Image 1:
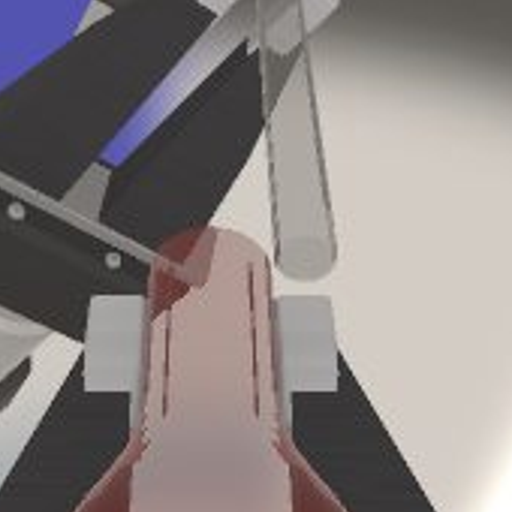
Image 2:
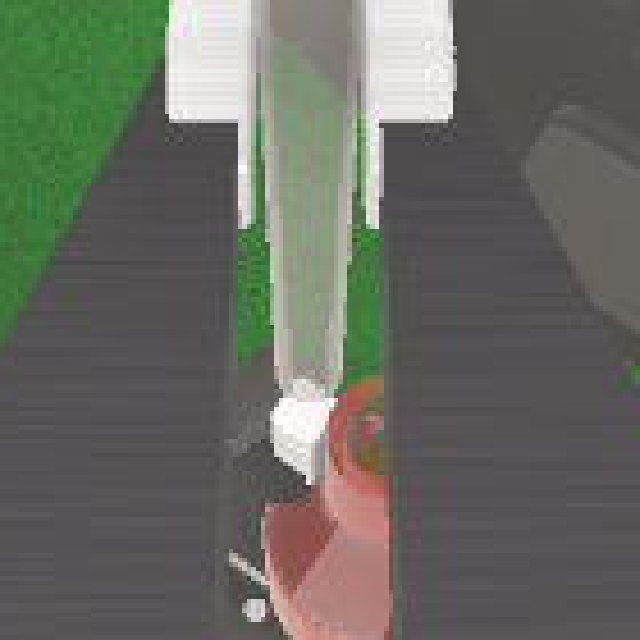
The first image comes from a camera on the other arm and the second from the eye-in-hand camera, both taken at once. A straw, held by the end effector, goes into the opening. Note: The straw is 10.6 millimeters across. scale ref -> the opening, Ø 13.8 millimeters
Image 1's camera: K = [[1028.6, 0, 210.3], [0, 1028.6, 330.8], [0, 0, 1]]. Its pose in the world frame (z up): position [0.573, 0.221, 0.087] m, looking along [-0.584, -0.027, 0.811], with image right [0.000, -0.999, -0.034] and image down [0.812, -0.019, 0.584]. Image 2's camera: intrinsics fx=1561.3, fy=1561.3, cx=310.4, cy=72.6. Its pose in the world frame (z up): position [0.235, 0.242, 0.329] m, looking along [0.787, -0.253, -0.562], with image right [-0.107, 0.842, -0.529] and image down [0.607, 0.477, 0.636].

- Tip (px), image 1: [306, 257]
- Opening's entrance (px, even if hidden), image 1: [210, 275]
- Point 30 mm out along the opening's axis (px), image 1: [210, 170]
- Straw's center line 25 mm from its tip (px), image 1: [297, 171]
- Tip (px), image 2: [308, 371]
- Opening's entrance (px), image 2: [387, 435]
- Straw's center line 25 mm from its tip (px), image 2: [308, 317]
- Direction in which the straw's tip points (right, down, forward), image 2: [0.00, 0.48, 0.88]
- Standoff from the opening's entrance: 3.7 mm
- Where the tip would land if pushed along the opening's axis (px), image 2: [308, 378]
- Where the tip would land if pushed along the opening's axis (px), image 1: [307, 272]
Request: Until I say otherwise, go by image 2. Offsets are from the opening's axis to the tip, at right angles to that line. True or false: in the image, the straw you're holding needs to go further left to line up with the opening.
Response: False
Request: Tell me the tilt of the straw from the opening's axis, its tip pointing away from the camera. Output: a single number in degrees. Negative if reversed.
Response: 0
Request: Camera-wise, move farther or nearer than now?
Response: Nearer
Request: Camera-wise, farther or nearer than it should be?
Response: Farther
